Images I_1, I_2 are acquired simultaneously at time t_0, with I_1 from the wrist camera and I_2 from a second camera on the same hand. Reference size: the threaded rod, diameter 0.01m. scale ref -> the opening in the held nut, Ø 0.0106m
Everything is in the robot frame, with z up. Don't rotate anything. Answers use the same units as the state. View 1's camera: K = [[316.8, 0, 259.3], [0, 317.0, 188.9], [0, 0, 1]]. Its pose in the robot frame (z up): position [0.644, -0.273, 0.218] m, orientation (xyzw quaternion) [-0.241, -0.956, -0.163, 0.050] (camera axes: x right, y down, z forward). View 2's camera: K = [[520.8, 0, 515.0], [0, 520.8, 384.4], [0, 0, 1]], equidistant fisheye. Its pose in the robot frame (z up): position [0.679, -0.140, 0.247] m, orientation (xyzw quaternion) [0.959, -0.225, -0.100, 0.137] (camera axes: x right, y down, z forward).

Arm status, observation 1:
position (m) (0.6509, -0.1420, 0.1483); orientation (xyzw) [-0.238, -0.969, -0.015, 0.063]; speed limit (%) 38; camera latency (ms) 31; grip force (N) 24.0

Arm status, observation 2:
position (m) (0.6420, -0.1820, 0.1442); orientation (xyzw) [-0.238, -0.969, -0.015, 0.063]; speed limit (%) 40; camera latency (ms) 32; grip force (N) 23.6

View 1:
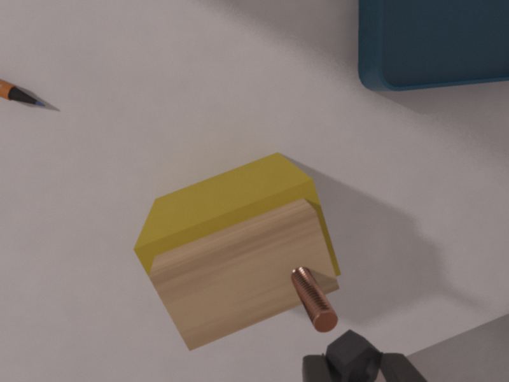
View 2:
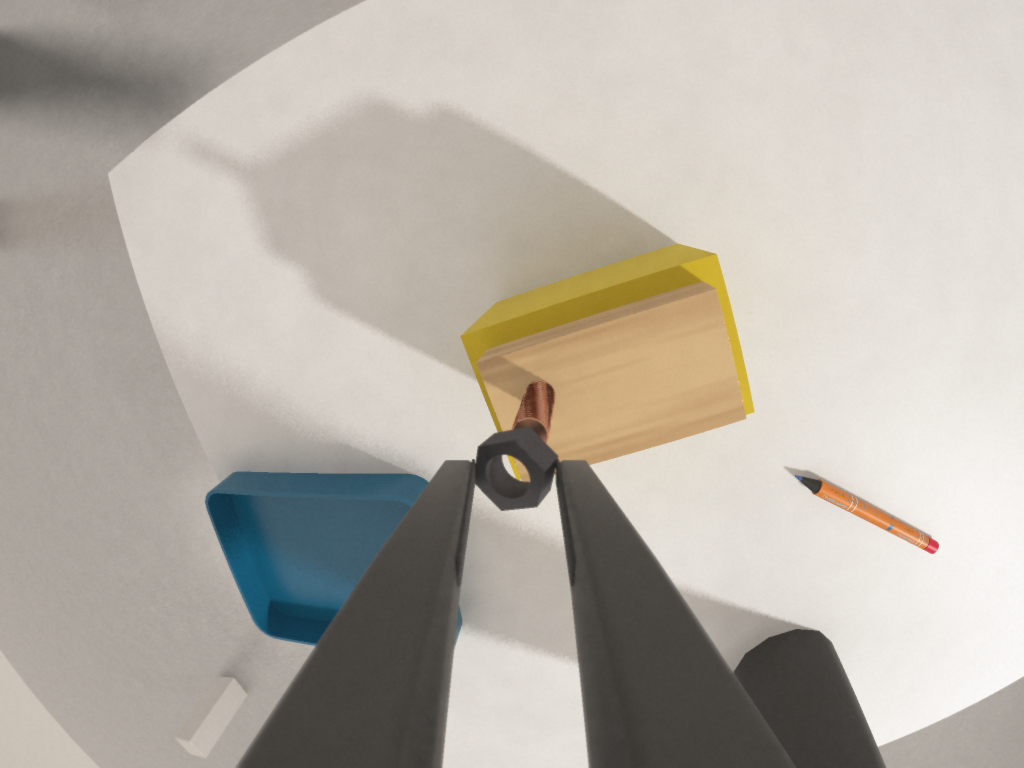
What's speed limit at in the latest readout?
40%
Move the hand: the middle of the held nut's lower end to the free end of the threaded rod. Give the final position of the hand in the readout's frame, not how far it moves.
(0.6420, -0.1819, 0.1295)
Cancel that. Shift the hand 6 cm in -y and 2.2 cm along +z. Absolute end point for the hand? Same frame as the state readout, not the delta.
(0.6420, -0.2420, 0.1662)
